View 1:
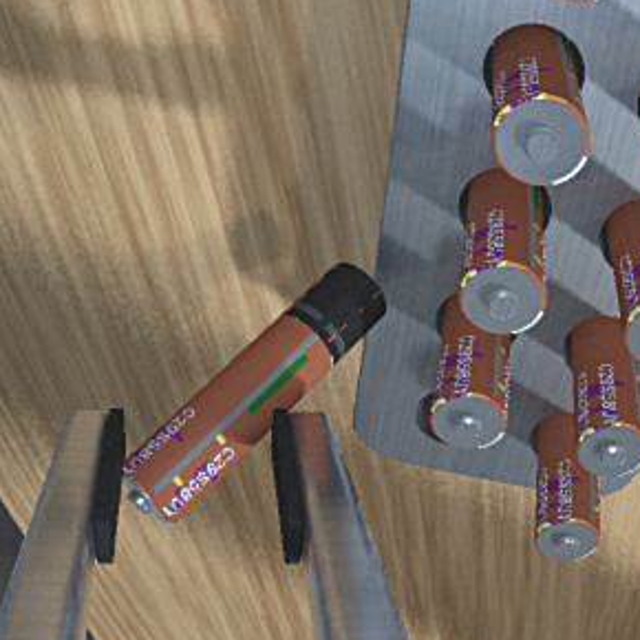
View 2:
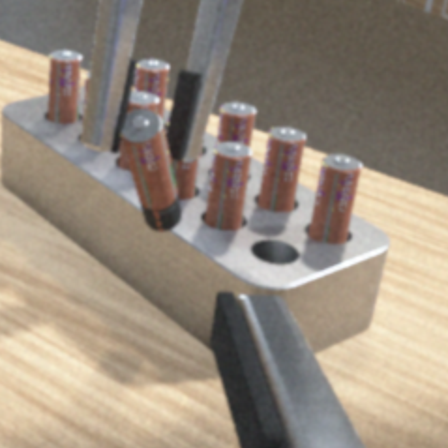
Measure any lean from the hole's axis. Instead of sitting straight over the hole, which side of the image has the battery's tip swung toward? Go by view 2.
Right

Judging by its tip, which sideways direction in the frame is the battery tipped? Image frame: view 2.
Right

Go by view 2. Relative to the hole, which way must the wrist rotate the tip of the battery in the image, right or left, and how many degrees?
Left, 8 degrees

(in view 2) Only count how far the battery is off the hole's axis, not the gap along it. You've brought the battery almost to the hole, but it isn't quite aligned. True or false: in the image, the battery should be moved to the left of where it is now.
False

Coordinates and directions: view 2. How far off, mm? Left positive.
31 mm

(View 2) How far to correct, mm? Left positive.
-31 mm

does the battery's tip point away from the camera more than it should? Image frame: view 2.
yes

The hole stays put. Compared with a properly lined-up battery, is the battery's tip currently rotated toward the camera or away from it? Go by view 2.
The tip is rotated 33° away from the camera.

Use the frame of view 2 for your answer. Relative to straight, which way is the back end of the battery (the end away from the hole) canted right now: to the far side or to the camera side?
Camera side

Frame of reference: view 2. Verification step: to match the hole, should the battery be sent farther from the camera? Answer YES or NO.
NO
